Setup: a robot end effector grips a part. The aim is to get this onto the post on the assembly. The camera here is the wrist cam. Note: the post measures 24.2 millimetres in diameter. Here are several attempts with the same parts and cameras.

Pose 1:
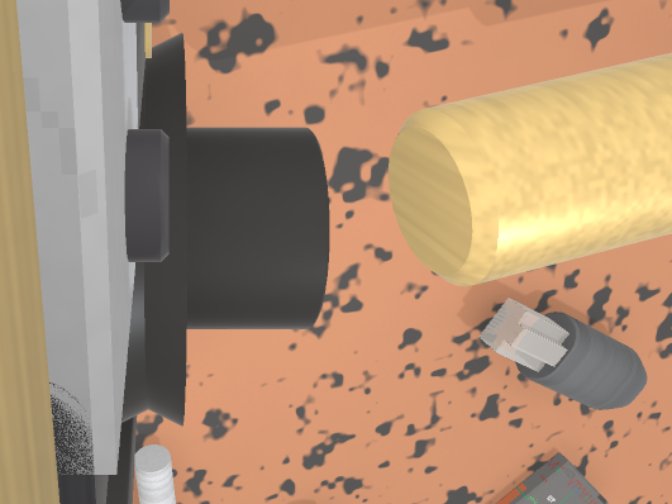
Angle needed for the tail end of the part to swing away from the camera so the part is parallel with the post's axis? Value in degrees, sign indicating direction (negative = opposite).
-5

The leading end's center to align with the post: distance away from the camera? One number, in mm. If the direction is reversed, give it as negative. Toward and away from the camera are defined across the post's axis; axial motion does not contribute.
-8.5

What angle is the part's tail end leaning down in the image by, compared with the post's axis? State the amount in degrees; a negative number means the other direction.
-14

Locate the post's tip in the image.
(425, 201)

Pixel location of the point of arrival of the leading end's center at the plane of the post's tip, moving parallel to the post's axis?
(397, 205)

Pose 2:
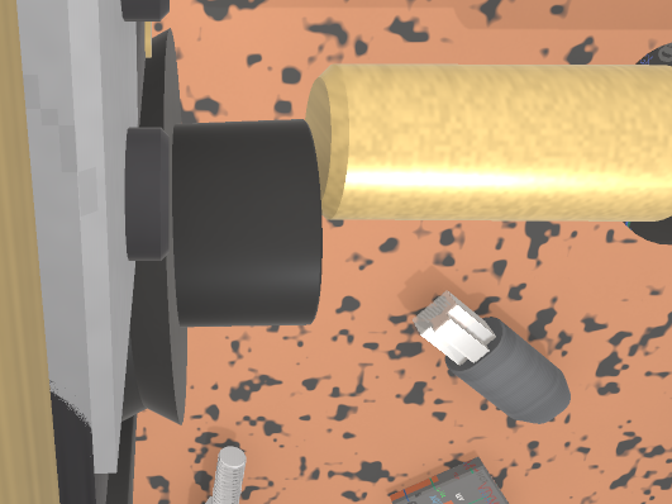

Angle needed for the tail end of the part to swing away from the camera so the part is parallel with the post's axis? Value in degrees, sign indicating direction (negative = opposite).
-3

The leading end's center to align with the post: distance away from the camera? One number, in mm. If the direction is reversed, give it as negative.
11.3

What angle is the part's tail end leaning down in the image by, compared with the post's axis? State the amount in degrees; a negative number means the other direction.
2

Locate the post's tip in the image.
(316, 142)

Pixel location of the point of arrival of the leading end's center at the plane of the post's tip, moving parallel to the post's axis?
(332, 221)

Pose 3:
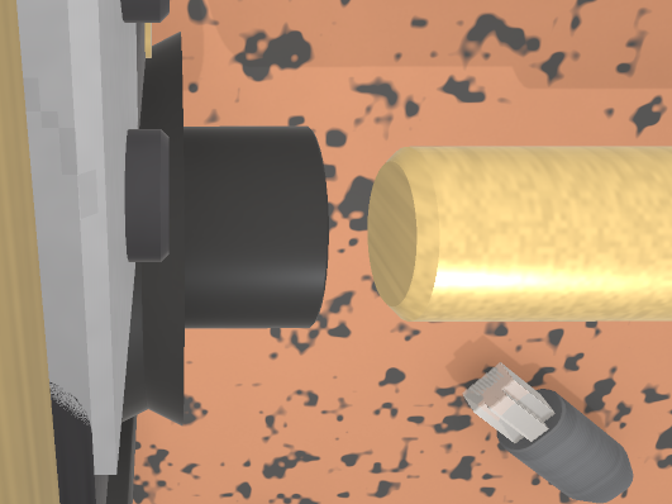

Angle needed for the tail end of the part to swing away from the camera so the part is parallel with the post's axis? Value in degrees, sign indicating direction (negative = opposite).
0

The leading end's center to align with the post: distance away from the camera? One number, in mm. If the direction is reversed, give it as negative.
-2.5

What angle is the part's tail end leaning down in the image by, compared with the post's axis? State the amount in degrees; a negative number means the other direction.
0

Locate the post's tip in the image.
(389, 233)

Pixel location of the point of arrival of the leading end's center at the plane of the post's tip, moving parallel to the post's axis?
(383, 226)

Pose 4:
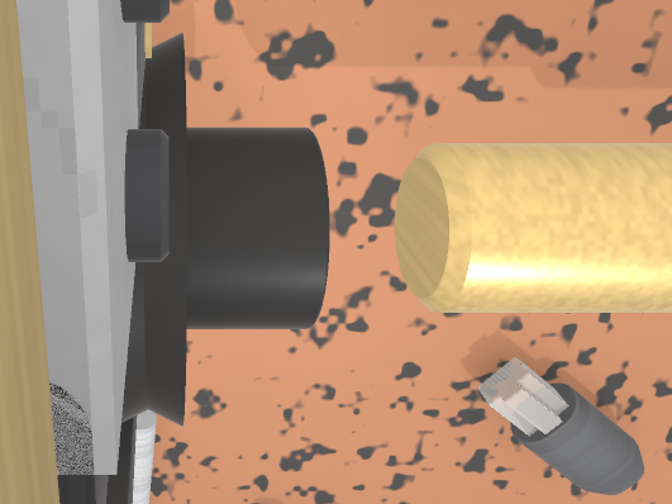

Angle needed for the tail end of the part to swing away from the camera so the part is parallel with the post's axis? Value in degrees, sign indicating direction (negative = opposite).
0

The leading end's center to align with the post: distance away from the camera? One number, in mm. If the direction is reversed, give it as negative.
0.0

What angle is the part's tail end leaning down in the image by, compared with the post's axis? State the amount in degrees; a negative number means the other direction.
0

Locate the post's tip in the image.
(419, 227)

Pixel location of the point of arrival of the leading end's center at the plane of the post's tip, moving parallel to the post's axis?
(419, 227)

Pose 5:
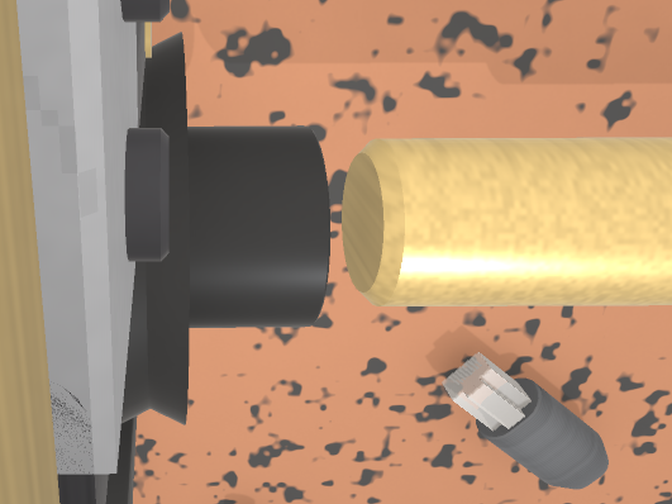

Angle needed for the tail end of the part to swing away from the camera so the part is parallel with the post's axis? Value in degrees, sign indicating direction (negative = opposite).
0

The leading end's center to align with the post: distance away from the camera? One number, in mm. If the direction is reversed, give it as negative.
0.5

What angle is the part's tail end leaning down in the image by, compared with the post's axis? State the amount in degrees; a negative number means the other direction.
0

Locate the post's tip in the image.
(360, 222)

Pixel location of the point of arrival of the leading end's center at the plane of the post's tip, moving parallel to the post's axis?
(361, 225)

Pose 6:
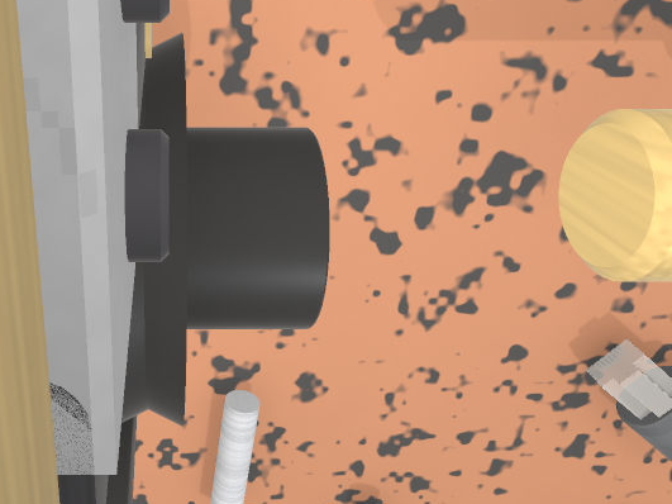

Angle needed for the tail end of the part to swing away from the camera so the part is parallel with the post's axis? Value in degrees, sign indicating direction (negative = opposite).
0

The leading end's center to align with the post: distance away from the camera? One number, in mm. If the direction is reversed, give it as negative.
-2.0

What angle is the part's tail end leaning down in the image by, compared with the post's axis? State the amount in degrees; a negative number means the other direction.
0

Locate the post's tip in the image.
(601, 195)

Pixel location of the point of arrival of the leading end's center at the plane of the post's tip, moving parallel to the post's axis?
(592, 227)

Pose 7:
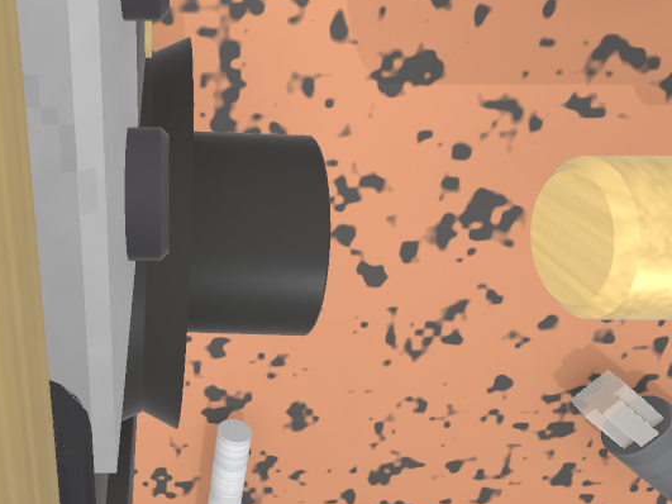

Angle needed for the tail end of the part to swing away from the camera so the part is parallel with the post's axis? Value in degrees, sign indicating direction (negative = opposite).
1

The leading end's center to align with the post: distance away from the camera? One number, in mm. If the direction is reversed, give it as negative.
2.8

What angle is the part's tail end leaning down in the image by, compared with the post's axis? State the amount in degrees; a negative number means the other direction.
-2

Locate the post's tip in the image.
(568, 236)

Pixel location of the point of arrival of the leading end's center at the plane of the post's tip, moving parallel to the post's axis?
(580, 235)

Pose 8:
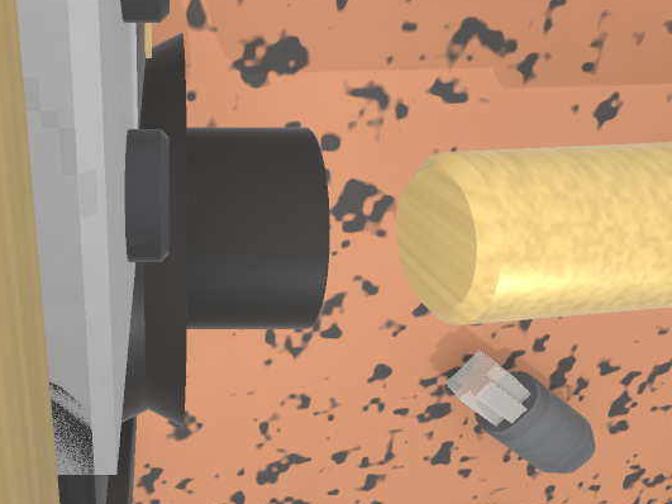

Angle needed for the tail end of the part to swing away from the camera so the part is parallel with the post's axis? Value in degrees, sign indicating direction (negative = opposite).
-8

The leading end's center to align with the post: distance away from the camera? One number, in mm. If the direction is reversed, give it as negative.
-4.8

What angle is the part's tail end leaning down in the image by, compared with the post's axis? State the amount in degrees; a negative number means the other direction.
-4

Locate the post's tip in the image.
(432, 239)

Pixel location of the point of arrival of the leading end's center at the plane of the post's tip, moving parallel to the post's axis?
(413, 221)
